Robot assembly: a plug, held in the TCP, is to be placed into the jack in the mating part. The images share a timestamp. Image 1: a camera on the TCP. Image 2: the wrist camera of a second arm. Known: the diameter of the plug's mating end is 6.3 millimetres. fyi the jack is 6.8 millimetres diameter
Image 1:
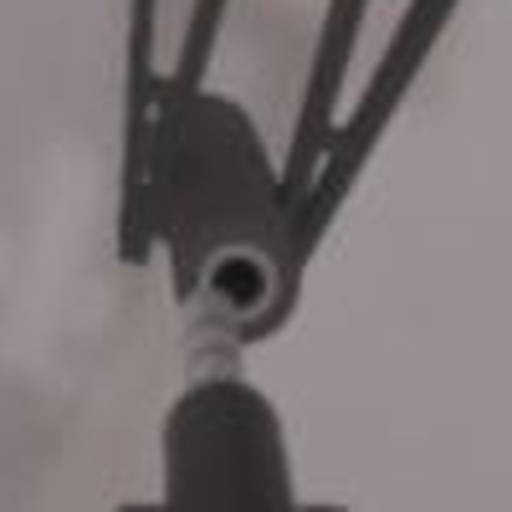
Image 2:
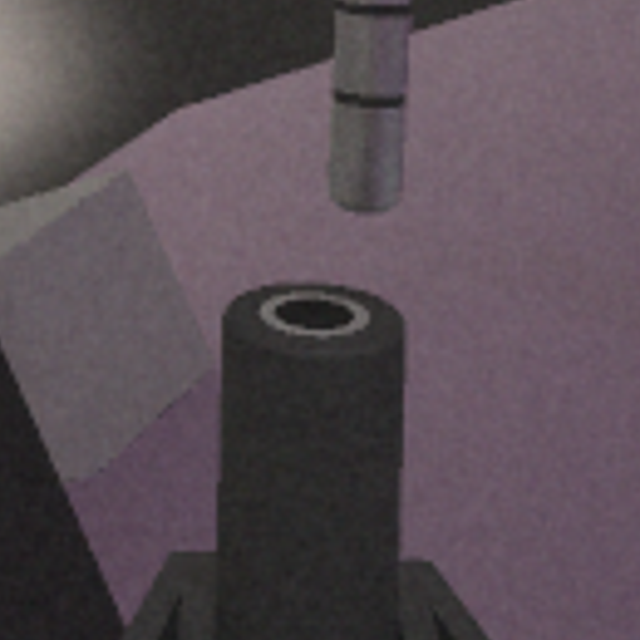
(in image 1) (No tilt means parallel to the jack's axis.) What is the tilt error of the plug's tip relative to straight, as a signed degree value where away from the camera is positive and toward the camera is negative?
-2°

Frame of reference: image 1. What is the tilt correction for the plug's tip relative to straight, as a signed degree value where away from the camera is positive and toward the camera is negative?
+2°

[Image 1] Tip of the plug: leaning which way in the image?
Right

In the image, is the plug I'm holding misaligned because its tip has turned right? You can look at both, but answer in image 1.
Yes
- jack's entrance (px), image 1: [238, 283]
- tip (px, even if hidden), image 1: [208, 312]
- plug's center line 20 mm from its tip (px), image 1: [217, 391]
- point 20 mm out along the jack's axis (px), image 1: [256, 348]
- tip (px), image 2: [363, 206]
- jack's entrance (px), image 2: [314, 314]
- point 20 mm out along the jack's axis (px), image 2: [321, 76]
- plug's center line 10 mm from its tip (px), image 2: [369, 88]
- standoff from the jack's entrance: 9 mm
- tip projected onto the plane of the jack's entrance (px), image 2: [360, 309]
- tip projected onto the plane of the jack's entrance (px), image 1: [202, 286]

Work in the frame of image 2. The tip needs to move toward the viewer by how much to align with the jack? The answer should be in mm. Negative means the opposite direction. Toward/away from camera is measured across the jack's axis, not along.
+2

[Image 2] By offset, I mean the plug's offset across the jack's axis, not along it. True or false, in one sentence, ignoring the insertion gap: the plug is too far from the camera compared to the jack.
True, it is too far from the camera.
